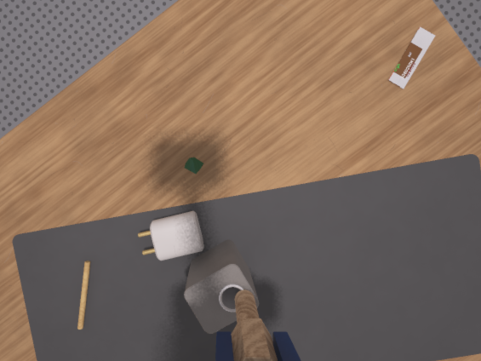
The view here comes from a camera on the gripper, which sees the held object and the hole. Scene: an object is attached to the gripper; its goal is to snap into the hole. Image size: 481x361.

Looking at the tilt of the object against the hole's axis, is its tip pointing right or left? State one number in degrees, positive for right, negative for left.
1
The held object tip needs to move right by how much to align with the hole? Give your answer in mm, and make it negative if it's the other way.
-9.5
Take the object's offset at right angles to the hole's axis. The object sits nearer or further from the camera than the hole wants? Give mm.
Further, 2.0 mm.
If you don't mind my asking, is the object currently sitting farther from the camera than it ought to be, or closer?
farther
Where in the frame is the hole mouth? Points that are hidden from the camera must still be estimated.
(232, 298)
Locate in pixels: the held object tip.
(244, 299)
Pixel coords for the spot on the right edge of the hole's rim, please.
(244, 297)
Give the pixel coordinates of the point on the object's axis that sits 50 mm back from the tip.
(251, 341)
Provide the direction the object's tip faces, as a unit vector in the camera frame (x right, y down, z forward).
[0.04, -0.02, 1.00]
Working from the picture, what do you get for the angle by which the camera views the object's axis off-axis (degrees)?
29 deg
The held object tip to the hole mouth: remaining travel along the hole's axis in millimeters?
0.4 mm
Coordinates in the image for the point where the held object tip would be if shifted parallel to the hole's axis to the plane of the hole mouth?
(244, 299)
